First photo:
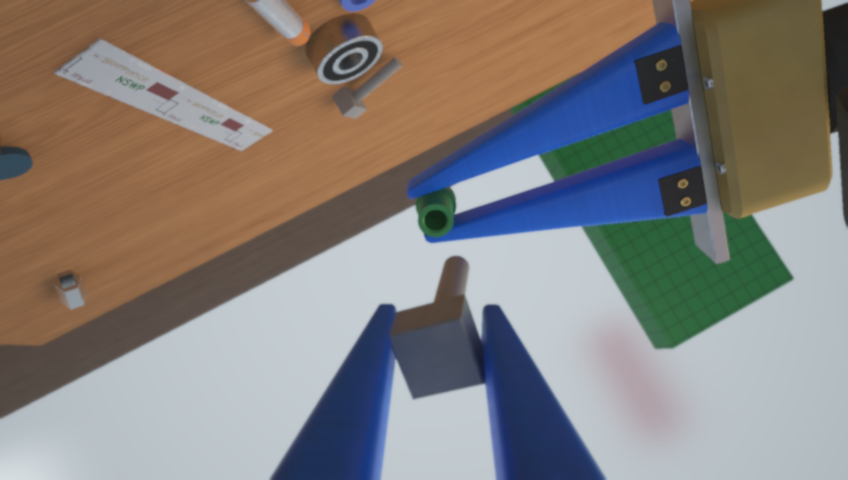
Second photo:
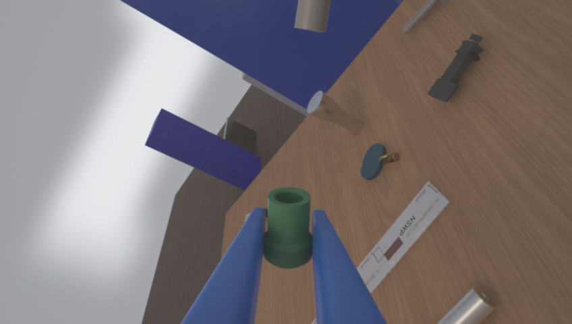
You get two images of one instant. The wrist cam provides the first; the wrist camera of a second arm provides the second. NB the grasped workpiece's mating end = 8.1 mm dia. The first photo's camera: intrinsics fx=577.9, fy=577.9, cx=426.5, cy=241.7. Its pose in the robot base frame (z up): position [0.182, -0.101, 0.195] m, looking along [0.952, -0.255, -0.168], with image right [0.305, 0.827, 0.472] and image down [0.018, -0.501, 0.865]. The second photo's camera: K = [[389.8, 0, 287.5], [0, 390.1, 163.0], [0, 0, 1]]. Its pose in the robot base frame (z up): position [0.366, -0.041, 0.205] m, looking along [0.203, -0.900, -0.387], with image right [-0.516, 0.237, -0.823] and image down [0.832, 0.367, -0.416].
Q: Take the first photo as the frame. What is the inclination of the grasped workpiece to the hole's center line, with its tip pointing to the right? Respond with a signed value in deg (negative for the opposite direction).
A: +6
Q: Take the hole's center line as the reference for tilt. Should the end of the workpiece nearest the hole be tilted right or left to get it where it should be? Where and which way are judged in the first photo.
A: left
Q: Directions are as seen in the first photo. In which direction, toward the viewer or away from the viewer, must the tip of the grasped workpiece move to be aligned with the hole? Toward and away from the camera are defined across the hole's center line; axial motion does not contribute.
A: Away
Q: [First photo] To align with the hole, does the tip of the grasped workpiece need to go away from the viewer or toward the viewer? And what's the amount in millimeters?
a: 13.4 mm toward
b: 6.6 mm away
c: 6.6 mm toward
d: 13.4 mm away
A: b
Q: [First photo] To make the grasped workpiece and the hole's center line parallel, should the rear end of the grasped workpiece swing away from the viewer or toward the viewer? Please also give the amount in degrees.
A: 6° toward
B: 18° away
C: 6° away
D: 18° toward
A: C
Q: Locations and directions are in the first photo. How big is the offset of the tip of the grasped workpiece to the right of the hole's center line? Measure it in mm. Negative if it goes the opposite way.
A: +7.0
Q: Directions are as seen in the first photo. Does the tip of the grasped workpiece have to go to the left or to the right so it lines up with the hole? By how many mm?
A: 7.0 mm left
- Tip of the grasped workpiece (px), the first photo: [456, 267]
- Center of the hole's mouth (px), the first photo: [435, 221]
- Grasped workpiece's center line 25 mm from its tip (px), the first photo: [448, 302]
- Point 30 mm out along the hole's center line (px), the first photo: [434, 254]
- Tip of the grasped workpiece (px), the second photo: [309, 30]
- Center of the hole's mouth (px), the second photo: [289, 196]
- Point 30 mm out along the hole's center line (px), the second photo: [291, 106]
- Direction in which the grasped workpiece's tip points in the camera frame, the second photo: [-0.15, 0.94, 0.30]
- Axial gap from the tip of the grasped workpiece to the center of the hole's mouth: 52.5 mm
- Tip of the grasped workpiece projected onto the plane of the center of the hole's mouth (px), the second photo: [302, 209]
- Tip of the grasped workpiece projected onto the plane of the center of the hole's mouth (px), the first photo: [453, 205]
